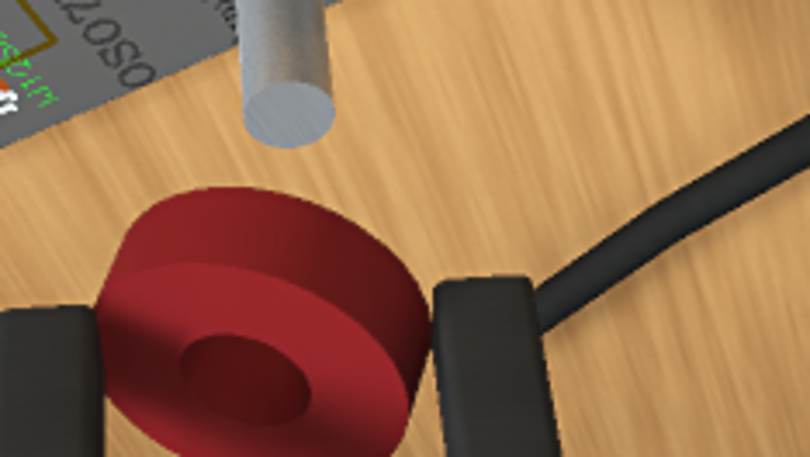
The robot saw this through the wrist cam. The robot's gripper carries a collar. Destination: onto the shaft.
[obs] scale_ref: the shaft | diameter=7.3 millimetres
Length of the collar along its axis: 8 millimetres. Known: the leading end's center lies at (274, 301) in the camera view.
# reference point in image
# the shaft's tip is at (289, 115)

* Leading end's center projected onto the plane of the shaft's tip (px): (260, 102)
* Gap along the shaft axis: 20.9 mm
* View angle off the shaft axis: 43.9°
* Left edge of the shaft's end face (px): (243, 119)
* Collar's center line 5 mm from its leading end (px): (255, 352)

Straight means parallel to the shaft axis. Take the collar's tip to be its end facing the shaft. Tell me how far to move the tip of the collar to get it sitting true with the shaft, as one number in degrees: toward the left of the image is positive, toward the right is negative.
18.8°

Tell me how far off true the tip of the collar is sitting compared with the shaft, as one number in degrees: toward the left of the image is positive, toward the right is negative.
-18.8°
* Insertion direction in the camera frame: [-0.06, -0.75, 0.66]
